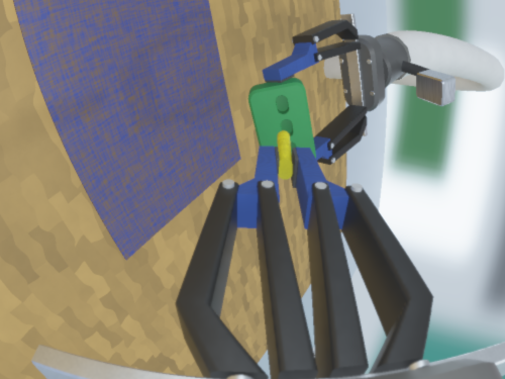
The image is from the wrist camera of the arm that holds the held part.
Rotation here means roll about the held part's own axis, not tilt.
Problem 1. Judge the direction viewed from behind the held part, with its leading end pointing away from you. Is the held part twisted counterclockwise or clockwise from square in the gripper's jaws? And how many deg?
counterclockwise, 5.3 deg
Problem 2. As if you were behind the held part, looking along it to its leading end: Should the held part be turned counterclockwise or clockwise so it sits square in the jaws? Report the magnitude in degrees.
clockwise, 5.3 deg
